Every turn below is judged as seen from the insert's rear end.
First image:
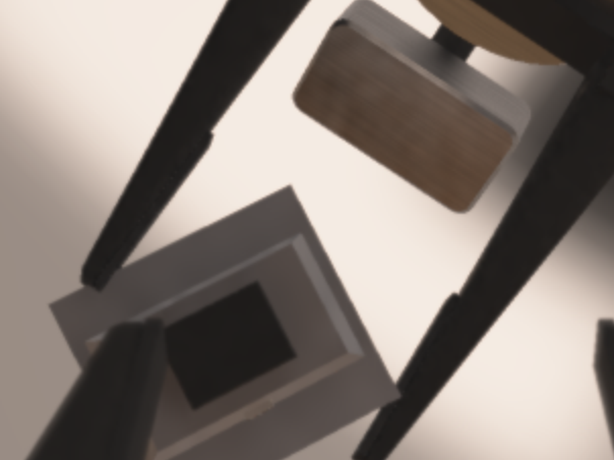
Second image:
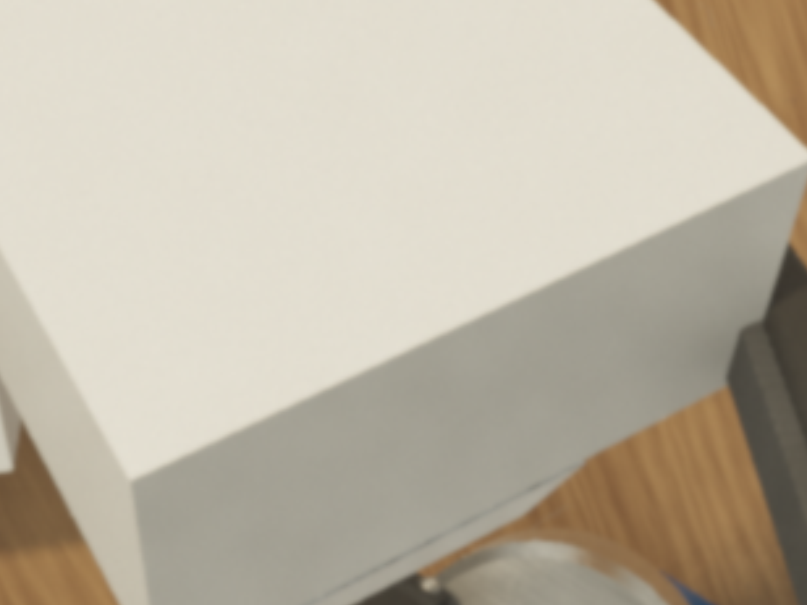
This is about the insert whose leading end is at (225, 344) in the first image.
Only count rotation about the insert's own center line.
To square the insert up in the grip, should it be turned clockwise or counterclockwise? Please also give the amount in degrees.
Clockwise, 30°

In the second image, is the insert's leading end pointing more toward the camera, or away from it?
Away

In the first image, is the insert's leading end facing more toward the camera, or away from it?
Toward
